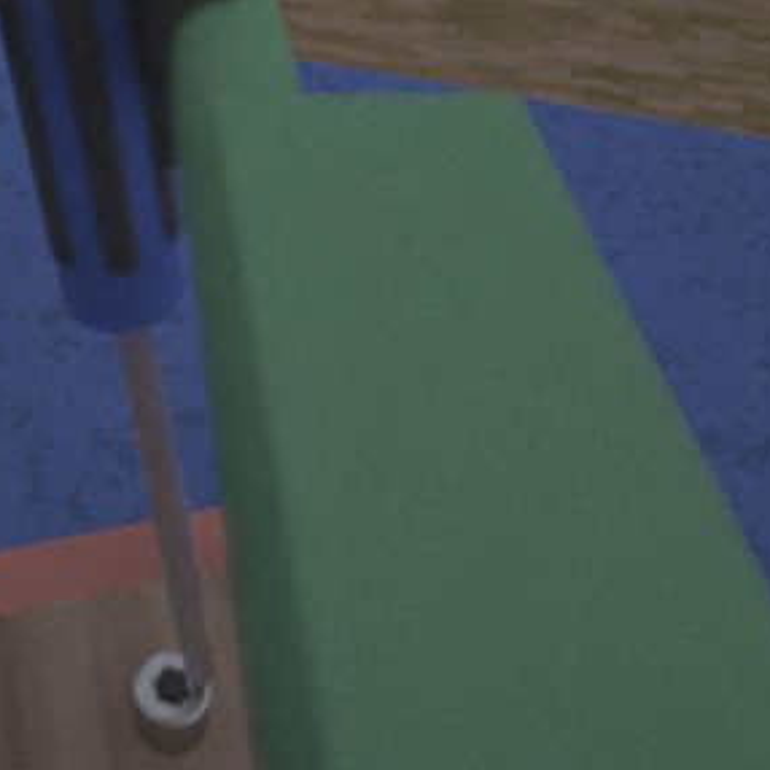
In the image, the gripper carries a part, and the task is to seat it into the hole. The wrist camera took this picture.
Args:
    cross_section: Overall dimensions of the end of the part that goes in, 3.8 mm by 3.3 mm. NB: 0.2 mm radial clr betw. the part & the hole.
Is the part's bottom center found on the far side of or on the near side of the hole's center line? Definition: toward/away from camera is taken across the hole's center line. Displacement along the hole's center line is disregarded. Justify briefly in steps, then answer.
Bottom at (200, 670), hole at (172, 685)
Gap along the axis ≈ 1.3 mm
Pushed straight in, it lands at (200, 678)
Its miss has a component of 10.1 px to the far side
Scale that way ≈ 9.1 px/mm
Offset = 10.1 / 9.1 = 1.1 mm
Answer: Far side
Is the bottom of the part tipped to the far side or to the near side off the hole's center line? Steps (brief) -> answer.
If it were straight, the part would be seen about 33° from end-on
It's seen about 31° from end-on
Its tail end leans 33 - 31 = 2° to the near side, so its bottom points to the far side
Answer: Far side
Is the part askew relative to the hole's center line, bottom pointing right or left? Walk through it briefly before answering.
Bottom at (200, 670)
50 mm back along its center line: (136, 345)
If it were straight, that would be at (215, 326)
The difference has a component of 77.6 px left
At about 10.73 px/mm, that's 77.6 / 10.73 = 7.2 mm
Its tail end leans asin(7.2 / 50) = 8° that way, so its bottom points right
Answer: Right
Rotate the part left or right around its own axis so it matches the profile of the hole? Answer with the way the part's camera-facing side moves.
Right
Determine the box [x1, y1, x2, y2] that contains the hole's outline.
[154, 667, 190, 704]
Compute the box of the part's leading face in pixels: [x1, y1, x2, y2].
[185, 654, 216, 687]
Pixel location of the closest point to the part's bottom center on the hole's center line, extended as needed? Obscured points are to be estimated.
(172, 677)
